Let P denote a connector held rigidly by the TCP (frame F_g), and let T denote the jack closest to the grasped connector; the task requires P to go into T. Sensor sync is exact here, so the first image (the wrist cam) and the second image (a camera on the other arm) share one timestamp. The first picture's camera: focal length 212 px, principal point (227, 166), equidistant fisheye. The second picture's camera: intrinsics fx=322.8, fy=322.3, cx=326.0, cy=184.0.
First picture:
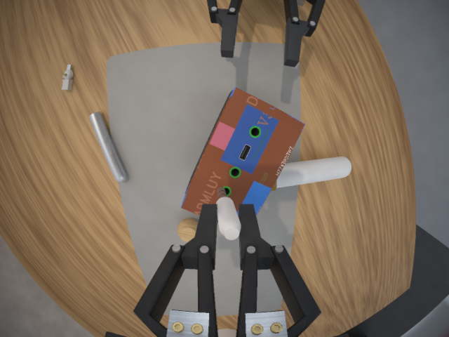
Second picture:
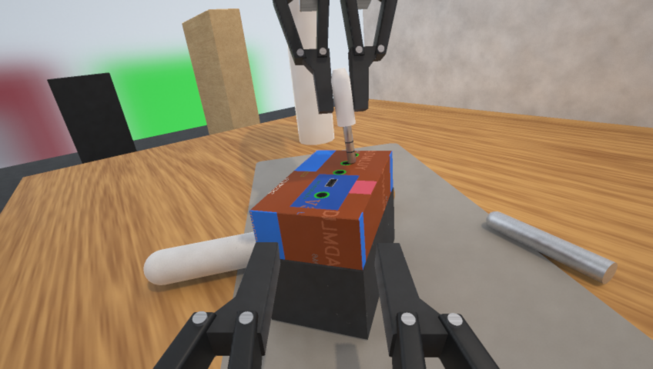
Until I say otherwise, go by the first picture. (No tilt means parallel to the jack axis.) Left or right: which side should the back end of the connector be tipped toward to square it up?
Left

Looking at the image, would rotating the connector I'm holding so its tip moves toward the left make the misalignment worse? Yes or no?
Yes

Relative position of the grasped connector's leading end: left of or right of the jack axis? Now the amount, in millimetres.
Left, 3.8 mm

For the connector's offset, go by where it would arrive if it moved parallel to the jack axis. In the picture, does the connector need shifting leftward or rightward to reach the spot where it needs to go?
It needs shifting rightward.

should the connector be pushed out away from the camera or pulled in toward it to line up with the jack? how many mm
pushed out away from the camera, 1.9 mm

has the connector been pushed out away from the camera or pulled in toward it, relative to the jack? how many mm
pulled in toward the camera, 1.9 mm
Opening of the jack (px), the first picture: (225, 191)
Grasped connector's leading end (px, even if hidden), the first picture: (221, 189)
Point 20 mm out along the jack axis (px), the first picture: (226, 201)
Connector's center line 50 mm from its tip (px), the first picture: (228, 218)
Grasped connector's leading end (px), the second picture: (352, 162)
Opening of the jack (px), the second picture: (346, 163)
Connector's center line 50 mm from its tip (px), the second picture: (342, 96)
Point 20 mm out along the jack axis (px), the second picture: (344, 137)
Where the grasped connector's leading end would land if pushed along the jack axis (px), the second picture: (352, 163)
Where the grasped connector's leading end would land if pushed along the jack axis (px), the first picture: (221, 189)

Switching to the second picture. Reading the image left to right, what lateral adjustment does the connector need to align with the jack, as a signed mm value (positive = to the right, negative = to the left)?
-4.1 mm

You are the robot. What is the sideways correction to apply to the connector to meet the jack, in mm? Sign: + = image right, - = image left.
-4.1 mm
